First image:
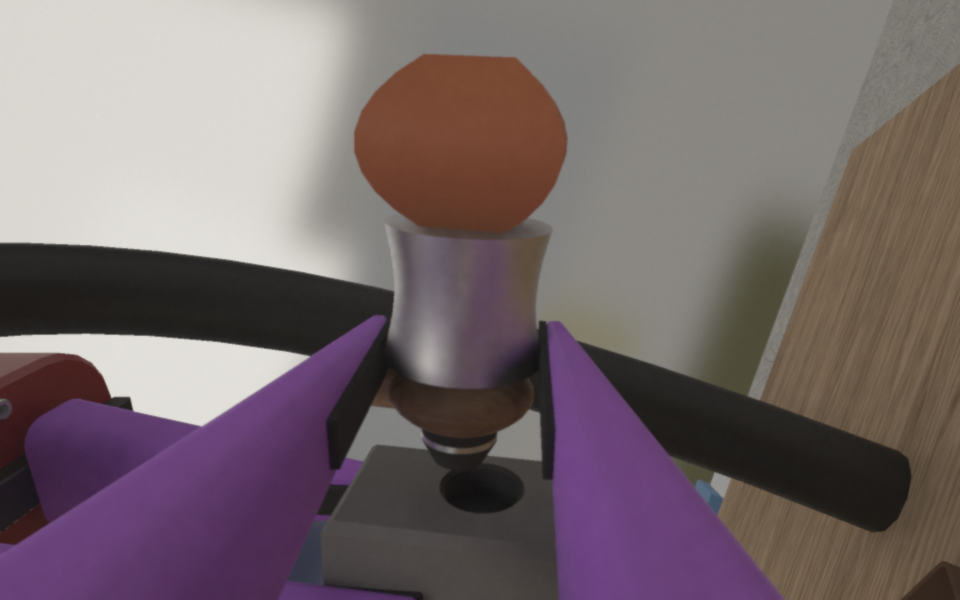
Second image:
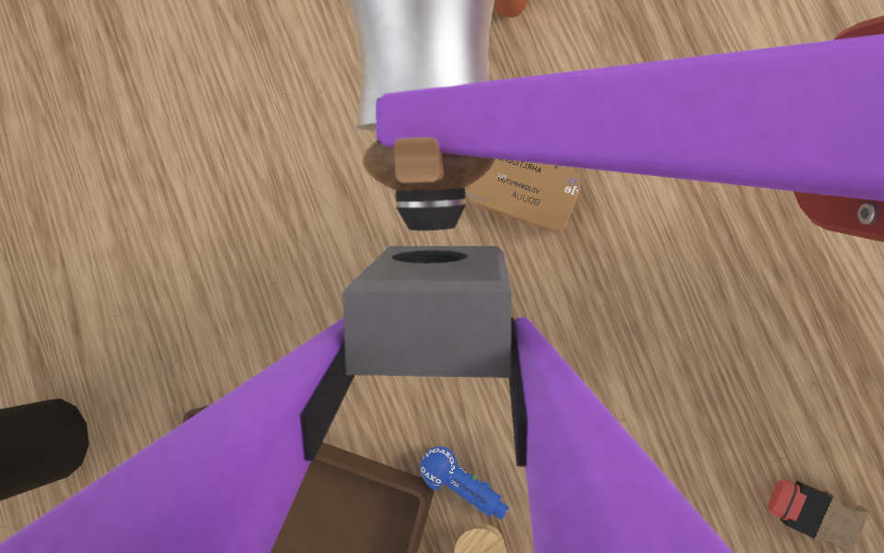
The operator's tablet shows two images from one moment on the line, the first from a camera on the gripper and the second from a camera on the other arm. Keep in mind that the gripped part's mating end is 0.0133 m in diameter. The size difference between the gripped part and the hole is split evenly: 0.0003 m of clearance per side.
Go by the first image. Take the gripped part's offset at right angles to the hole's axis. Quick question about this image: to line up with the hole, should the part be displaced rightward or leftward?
It should be displaced rightward.
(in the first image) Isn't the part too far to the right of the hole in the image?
No
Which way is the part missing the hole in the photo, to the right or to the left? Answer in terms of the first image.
It's missing it to the left.
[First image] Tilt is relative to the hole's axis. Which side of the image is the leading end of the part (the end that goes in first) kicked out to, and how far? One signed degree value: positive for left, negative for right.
2°
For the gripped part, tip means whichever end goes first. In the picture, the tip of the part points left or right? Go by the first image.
left
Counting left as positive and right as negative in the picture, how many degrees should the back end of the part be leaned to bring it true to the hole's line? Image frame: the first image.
2°
